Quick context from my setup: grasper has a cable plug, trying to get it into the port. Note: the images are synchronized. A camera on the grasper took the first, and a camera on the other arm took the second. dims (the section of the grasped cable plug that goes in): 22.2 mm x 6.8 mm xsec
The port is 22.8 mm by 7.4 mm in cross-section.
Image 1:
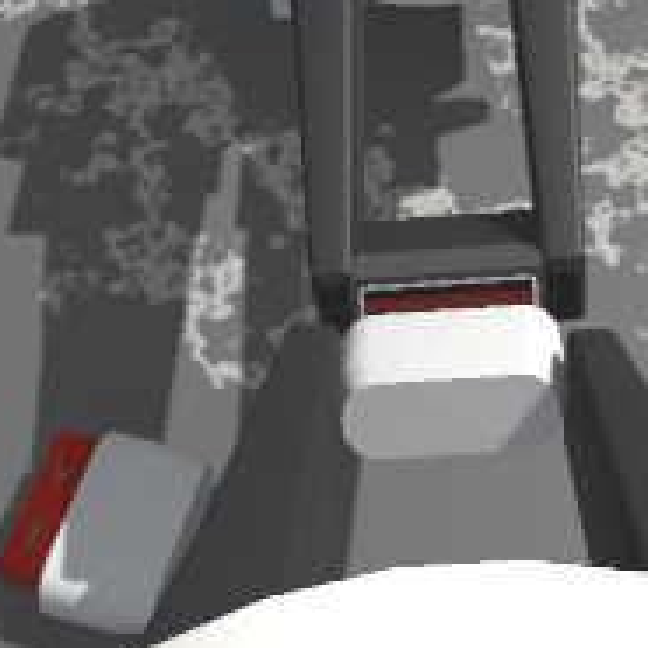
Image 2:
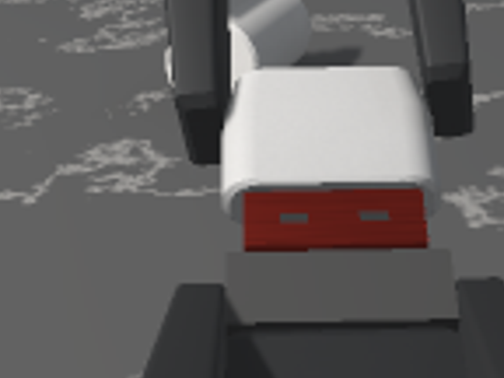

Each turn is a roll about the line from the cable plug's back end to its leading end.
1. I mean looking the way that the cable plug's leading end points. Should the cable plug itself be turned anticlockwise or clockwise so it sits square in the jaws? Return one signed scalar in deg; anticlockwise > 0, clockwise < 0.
-6

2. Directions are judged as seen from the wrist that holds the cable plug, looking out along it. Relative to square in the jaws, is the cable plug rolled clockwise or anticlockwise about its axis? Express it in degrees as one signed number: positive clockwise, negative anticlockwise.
-6

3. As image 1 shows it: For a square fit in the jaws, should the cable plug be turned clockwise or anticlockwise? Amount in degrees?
clockwise, 6 degrees

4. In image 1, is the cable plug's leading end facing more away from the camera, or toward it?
away

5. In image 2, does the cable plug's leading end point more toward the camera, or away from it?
toward
